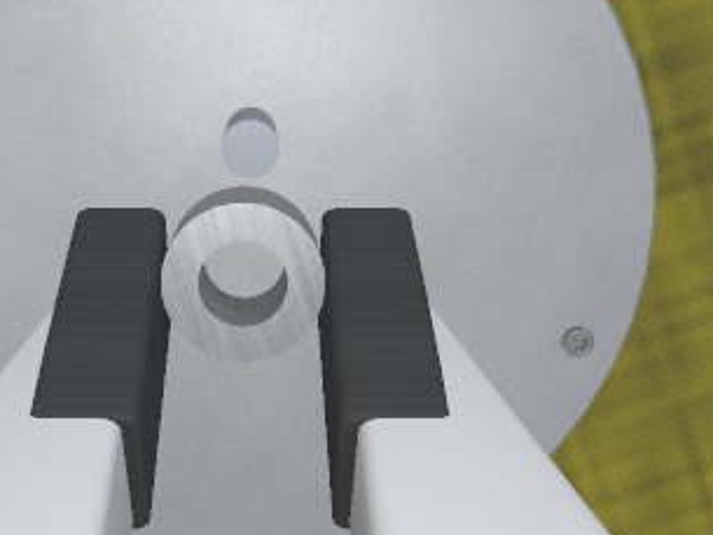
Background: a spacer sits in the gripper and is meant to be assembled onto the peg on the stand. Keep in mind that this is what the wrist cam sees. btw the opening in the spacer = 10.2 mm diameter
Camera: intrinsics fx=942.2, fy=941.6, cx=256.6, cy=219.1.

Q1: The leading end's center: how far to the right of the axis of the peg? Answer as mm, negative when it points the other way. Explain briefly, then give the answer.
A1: Leading end at (244,258), peg at (250,149)
Gap along the axis ≈ 4.8 mm
Pushed straight on, it lands at (244,249)
Its miss has a component of 5.4 px to the left
Scale that way ≈ 7.7 px/mm
Offset = 5.4 / 7.7 = 0.7 mm
=> -0.7
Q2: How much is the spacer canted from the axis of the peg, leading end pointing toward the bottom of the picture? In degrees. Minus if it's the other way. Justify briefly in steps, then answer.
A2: Leading end at (244,258)
10 mm back along its center line: (243,278)
If it were straight, that would be at (243,279)
The difference has a component of 0.7 px toward the top of the picture
At about 8.34 px/mm, that's 0.7 / 8.34 = 0.1 mm
Its back end leans asin(0.1 / 10) = 1° that way, so its leading end points toward the bottom of the picture
=> 1
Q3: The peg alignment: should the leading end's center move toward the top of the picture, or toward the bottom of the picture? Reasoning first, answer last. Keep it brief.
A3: Leading end at (244,258), peg at (250,149)
Gap along the axis ≈ 4.8 mm
Pushed straight on, it lands at (244,249)
Its miss has a component of 100.4 px toward the bottom of the picture
Scale that way ≈ 7.57 px/mm
Offset = 100.4 / 7.57 = 13.3 mm
=> up
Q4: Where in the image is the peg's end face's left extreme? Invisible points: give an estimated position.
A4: (220,149)
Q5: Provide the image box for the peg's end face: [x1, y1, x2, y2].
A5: [220, 120, 279, 178]
